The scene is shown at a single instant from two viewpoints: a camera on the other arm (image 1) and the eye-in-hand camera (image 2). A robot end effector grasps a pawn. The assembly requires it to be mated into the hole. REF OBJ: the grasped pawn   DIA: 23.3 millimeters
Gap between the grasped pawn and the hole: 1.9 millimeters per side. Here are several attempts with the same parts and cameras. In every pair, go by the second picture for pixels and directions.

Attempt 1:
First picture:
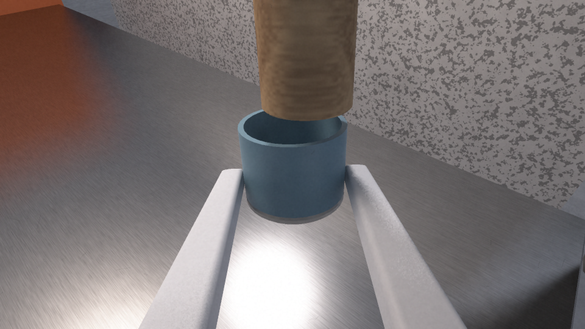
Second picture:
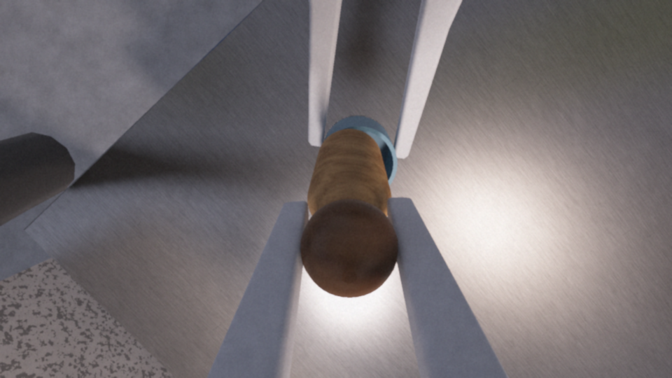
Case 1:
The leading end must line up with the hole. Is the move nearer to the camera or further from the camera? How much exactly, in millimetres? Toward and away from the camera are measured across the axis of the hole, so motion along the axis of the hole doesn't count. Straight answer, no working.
4.1 mm further
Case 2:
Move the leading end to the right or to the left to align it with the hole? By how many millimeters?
3.1 mm right
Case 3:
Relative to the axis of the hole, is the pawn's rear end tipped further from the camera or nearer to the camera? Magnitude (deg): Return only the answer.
1° further
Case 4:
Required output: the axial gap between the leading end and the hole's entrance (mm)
6.0

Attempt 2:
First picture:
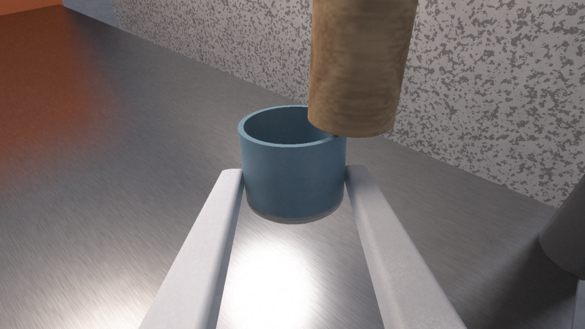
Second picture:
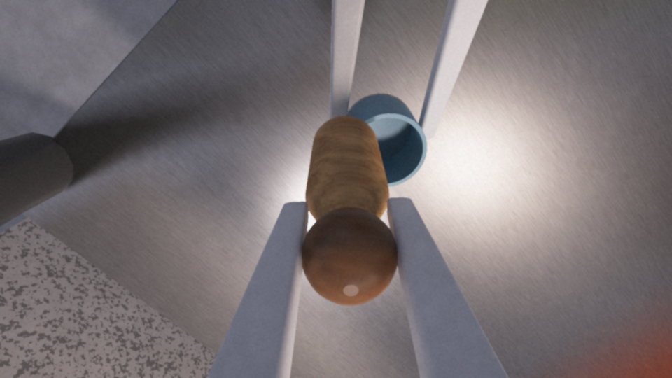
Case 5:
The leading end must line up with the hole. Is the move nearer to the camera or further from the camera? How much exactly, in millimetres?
7.1 mm further
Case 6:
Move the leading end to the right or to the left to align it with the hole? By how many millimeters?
14.1 mm right
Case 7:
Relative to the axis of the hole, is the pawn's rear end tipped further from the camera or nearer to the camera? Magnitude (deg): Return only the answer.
2° nearer
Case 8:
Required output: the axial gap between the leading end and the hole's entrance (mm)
0.8

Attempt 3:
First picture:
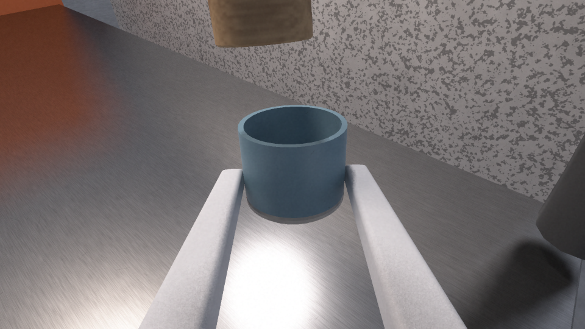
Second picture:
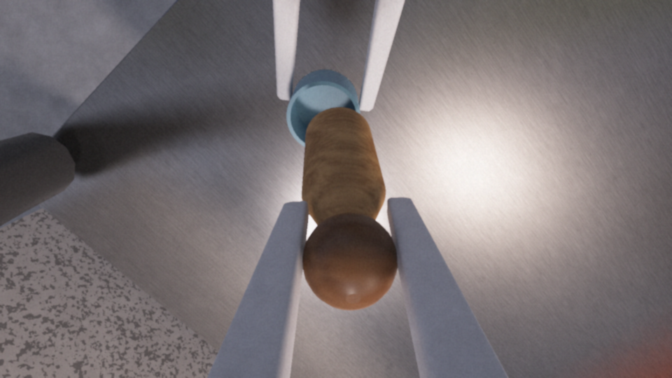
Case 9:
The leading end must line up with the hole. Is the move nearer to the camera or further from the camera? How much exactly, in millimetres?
0.9 mm further
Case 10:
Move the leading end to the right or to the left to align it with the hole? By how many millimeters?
6.1 mm left
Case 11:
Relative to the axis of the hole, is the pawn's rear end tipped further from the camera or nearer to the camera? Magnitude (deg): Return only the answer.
5° further
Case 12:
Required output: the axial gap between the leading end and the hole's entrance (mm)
21.7

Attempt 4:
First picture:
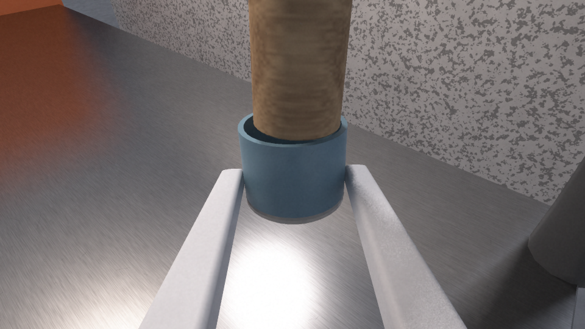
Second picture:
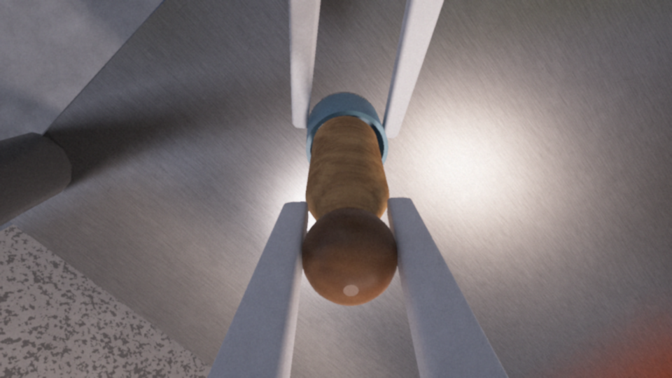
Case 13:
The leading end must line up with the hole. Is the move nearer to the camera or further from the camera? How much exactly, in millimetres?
2.1 mm further
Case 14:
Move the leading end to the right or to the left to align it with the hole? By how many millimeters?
0.6 mm right
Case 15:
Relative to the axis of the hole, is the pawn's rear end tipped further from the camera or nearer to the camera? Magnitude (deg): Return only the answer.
1° nearer
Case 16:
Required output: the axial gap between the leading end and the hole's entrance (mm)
0.7
